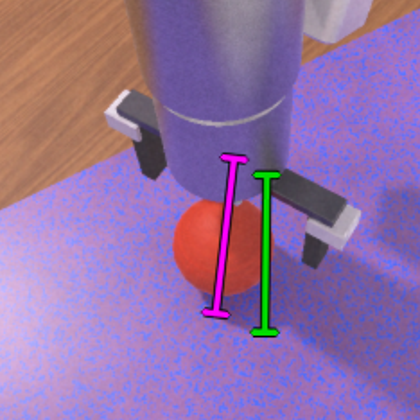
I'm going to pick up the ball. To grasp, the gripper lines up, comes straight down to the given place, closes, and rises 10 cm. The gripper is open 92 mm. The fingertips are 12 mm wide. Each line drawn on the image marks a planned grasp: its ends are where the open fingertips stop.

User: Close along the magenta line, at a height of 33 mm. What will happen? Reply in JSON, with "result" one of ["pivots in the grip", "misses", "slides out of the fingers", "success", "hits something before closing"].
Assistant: {"result": "success"}
